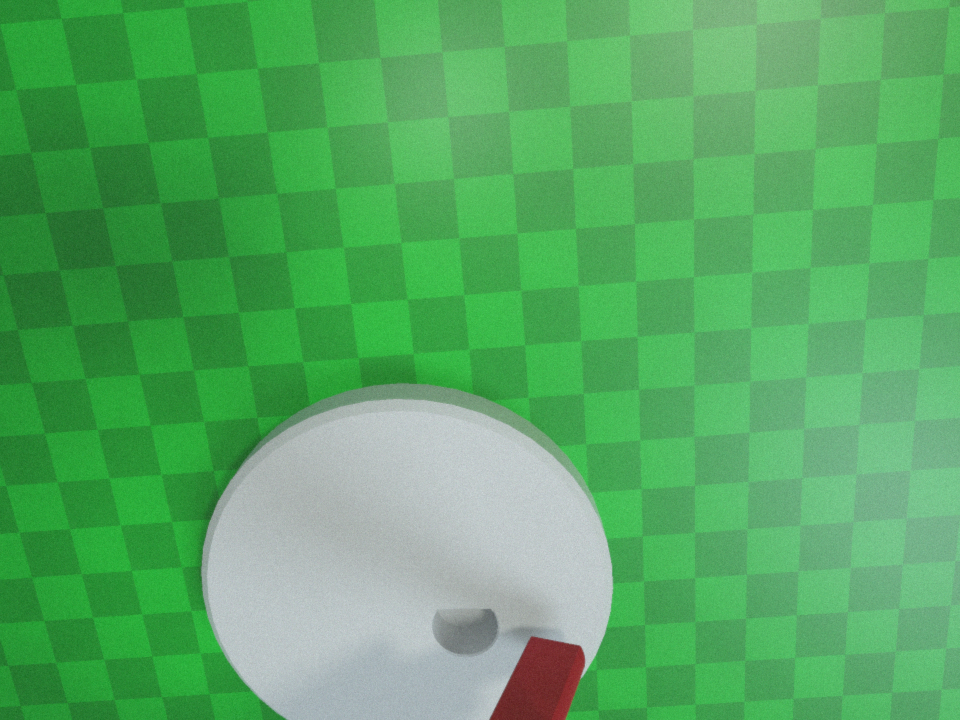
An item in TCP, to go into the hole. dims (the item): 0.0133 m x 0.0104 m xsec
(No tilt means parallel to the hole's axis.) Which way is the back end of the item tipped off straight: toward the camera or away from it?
The back end is tipped toward the camera.
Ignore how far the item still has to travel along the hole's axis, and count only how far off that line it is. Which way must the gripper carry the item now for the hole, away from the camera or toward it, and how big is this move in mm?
Toward the camera, 2.3 mm.
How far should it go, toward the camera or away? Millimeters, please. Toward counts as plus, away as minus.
+2.3 mm
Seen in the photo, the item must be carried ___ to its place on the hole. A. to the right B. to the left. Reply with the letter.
B
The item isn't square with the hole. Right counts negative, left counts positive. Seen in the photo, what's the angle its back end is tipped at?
18°
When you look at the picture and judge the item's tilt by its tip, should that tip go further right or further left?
The tip should go further left.
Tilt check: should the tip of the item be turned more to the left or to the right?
left
